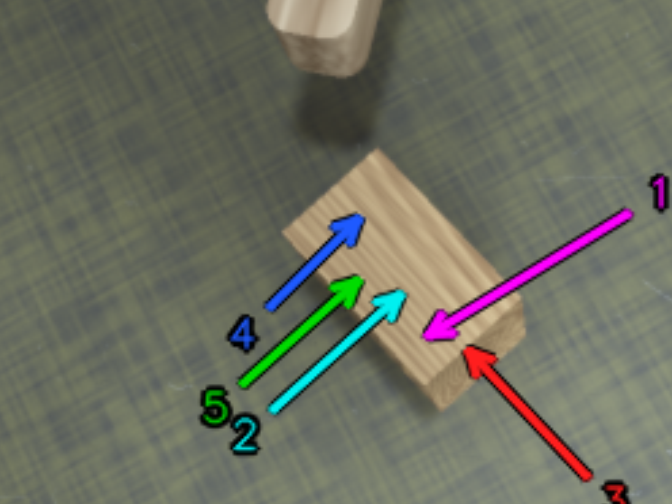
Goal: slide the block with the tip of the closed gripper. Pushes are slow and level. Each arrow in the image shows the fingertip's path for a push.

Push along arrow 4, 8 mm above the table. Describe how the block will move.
It slides, and turns clockwise by about 35° (seen from above).
